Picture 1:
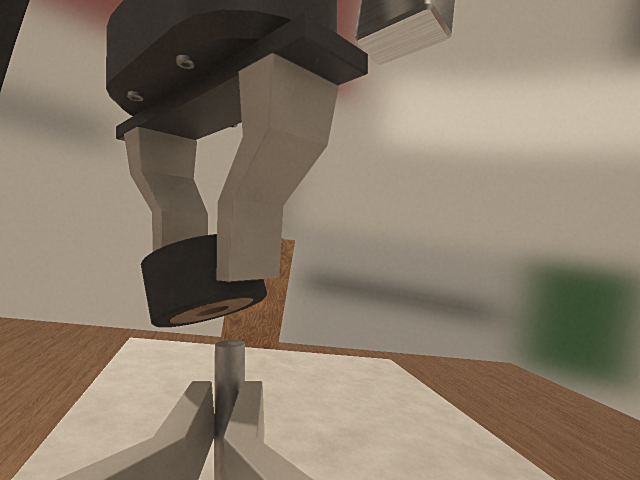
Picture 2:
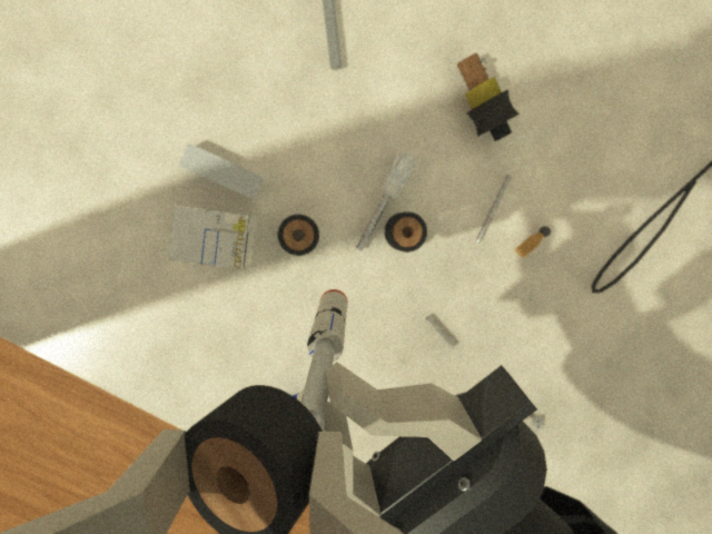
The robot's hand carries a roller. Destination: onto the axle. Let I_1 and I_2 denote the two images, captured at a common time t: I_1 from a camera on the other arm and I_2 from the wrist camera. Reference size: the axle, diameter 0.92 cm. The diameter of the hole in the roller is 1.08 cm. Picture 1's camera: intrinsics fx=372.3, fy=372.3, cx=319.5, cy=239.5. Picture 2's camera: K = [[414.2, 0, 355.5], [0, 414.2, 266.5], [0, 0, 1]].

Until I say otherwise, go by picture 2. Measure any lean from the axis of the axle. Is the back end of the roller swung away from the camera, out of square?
Yes

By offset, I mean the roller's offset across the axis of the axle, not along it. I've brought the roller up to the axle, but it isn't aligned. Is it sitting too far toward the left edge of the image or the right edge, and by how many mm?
The left edge, 9 mm

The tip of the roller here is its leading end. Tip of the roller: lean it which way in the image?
Left

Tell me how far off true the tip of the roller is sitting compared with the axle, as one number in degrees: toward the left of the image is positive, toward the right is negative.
-21°

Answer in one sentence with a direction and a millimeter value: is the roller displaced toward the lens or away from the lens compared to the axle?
It is displaced 3 mm away from the lens.

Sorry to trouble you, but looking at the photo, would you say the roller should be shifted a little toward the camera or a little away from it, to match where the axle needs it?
toward
